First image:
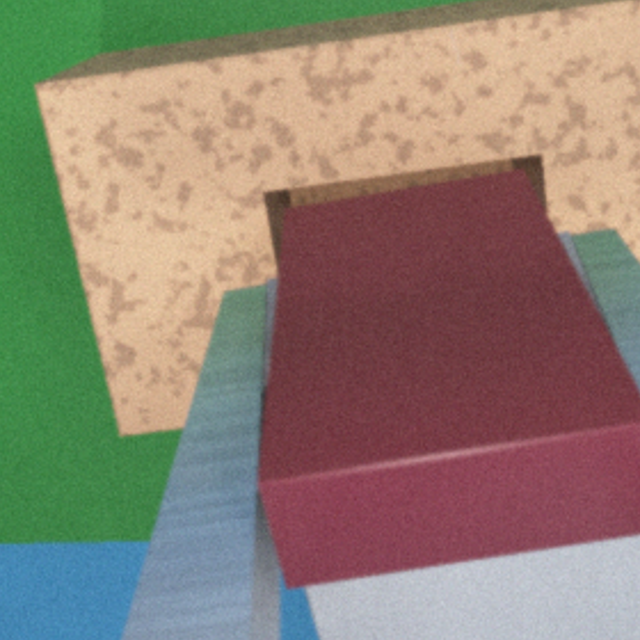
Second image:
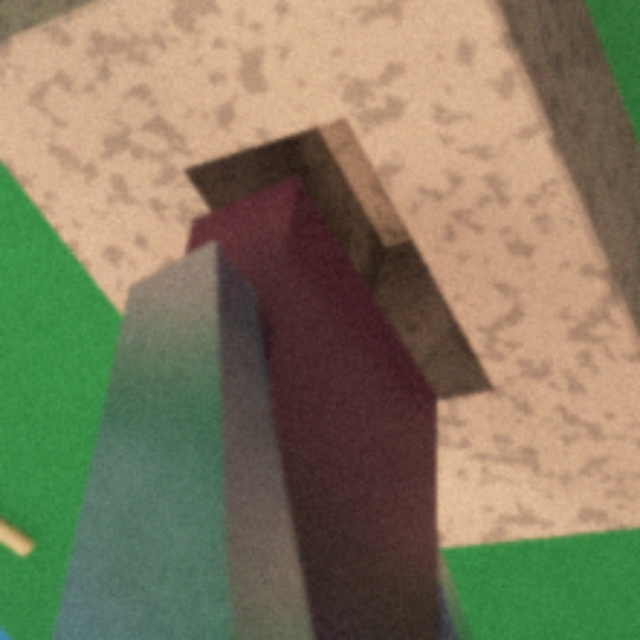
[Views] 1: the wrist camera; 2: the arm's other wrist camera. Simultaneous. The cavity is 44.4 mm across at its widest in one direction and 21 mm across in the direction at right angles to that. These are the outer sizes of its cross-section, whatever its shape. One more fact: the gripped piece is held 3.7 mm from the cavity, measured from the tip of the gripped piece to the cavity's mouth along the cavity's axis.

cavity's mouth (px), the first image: [410, 235]
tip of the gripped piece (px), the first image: [409, 227]
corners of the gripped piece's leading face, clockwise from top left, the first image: [285, 207], [522, 168], [530, 245], [302, 283]
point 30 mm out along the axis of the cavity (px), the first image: [422, 309]
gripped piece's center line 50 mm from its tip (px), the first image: [448, 430]
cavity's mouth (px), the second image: [346, 285]
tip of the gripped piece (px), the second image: [321, 311]
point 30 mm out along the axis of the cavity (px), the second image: [297, 483]
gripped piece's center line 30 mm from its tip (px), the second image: [300, 506]
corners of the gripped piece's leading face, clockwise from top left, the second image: [193, 217], [297, 175], [437, 395], [341, 424]
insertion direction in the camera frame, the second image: [0.24, -0.71, 0.66]
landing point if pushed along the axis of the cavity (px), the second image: [327, 289]
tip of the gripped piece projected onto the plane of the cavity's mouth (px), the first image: [408, 220]

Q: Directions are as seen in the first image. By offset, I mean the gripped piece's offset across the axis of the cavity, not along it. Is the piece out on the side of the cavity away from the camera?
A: No

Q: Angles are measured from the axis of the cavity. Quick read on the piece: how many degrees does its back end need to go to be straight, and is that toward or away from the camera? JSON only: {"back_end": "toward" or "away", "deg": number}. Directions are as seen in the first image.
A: {"back_end": "toward", "deg": 8}

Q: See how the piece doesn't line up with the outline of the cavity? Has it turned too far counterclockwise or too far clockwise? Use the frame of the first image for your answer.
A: counterclockwise

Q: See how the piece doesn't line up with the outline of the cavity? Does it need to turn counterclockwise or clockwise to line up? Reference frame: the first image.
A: clockwise

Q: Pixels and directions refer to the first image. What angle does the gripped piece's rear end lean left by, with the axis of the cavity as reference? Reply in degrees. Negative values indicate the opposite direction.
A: 0

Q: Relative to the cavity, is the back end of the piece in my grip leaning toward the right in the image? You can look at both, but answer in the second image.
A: Yes

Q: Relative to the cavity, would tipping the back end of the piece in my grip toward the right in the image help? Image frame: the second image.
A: No
